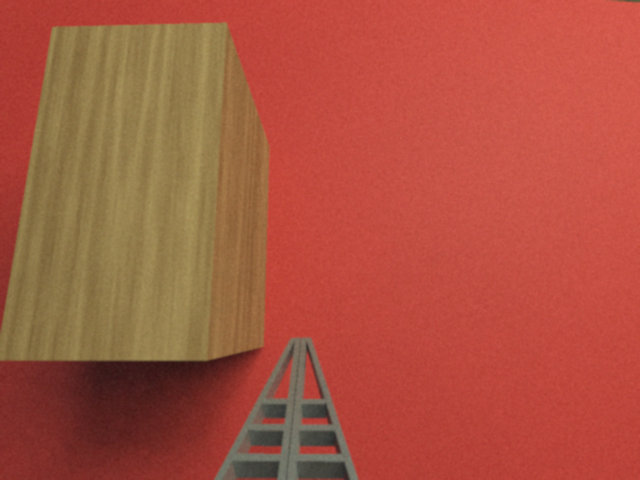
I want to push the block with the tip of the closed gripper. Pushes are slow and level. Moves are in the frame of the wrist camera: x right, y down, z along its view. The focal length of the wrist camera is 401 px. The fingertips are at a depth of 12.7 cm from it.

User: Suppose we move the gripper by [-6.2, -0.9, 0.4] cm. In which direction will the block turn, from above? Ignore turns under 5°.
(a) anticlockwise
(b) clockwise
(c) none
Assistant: b

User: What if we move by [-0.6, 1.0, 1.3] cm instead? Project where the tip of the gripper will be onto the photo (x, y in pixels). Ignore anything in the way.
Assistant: [286, 362]

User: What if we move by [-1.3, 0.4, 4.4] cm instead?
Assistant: [276, 325]

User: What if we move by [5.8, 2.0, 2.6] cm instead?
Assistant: [455, 377]

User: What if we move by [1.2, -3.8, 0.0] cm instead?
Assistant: [338, 221]

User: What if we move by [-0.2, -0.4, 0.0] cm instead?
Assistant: [296, 328]

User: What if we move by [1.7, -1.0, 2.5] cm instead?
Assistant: [348, 300]

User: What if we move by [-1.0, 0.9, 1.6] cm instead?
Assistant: [274, 355]
